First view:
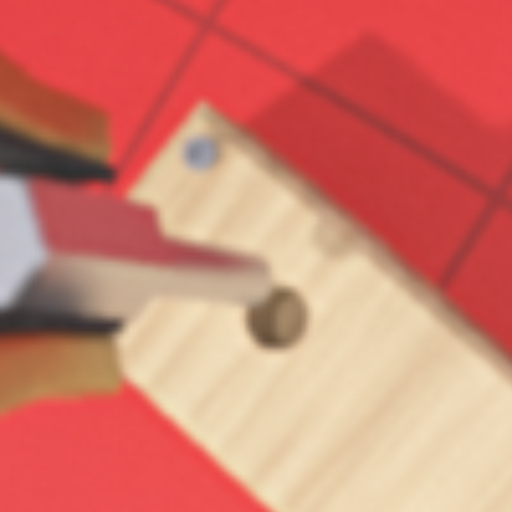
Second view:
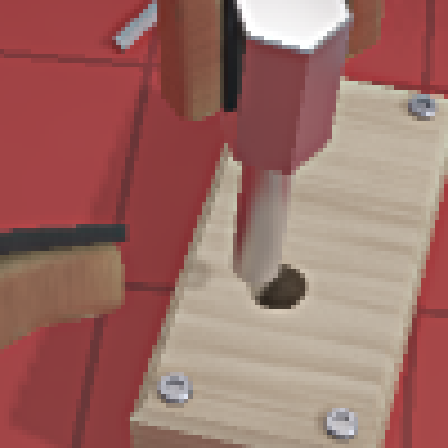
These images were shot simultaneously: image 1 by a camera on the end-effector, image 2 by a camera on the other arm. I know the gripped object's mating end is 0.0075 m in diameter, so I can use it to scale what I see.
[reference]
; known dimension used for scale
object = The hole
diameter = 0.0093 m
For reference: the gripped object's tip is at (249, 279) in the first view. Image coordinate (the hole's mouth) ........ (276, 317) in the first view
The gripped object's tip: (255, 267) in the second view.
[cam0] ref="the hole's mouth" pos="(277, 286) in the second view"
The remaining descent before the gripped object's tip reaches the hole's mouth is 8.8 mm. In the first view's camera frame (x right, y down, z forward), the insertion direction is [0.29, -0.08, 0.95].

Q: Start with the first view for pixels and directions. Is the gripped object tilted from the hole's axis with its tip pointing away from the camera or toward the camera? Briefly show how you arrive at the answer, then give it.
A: If it were straight, the gripped object would be seen about 18° from end-on
It's seen about 25° from end-on
Its rear end leans 25 - 18 = 7° away from the camera, so its tip points toward the camera
So: Toward

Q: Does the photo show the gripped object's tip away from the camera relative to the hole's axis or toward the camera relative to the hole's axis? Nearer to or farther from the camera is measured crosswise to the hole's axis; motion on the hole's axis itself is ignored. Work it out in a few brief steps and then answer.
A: The first view: tip at (249, 279), hole at (276, 317)
The second view: tip at (255, 267), hole at (277, 286)
Let g be the gap along the axis, d the offset away from the first view's camera, and s the offset downward in the first view
s ≈ -4.4 mm
In the first view it looks 4.2 mm out along the axis: 0.28 g + 0.96 d + 0.04 s = 4.2
In the second view it looks 2.8 mm out along the axis: 0.61 g - 0.75 d + 0.25 s = 2.8
Solving: g = 8.8 mm, d = 2.0 mm
So: Away
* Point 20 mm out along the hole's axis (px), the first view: (231, 310)
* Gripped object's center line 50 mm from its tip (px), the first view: (43, 249)
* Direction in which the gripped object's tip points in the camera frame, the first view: [0.41, -0.08, 0.91]
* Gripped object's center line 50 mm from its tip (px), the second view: (283, 60)
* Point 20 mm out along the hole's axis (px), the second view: (280, 204)
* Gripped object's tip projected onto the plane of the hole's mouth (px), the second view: (254, 302)
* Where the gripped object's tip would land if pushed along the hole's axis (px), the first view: (268, 283)

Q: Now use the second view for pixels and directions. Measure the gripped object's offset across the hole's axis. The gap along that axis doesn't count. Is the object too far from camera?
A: No

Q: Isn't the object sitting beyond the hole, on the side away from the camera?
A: No

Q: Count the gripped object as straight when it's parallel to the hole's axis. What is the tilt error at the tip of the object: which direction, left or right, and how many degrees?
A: Left, 3°

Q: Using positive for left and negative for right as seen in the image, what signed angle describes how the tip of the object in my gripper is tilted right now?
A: 3°
